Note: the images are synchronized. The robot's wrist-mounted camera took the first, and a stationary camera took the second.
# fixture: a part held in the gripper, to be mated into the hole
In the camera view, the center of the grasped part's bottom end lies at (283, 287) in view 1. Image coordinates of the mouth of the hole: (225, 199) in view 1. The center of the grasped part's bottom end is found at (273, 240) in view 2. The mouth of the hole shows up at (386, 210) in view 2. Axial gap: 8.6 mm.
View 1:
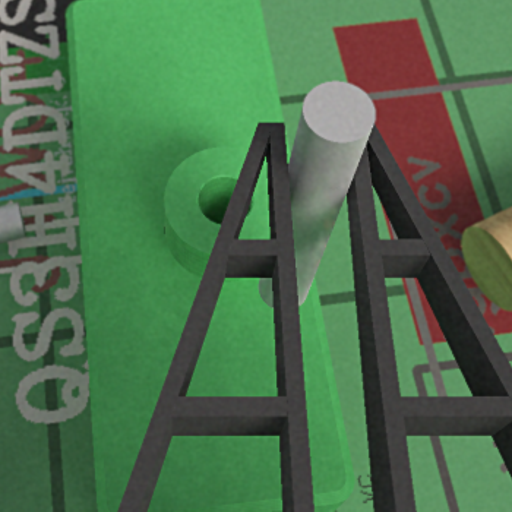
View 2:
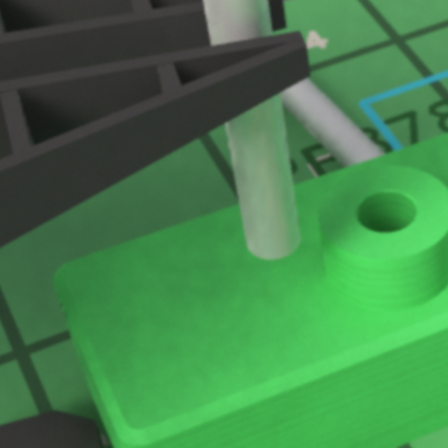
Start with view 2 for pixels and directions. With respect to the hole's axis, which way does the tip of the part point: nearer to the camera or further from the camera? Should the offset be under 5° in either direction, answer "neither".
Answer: neither

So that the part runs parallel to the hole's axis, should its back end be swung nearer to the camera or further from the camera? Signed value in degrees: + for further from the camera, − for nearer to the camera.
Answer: +1

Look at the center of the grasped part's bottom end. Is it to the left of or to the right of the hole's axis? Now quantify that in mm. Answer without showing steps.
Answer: 18.4 mm left

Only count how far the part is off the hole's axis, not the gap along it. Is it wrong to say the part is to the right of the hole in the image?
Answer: Yes

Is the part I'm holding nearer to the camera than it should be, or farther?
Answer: It's nearer than it should be.

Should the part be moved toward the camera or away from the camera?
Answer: away from the camera
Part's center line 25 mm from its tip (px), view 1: (303, 222)
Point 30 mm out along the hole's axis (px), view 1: (234, 113)
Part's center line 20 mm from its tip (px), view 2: (258, 142)
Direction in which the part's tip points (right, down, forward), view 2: [0.00, 0.68, 0.73]
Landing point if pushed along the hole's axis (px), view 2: (279, 278)
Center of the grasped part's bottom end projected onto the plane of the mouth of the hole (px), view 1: (278, 305)
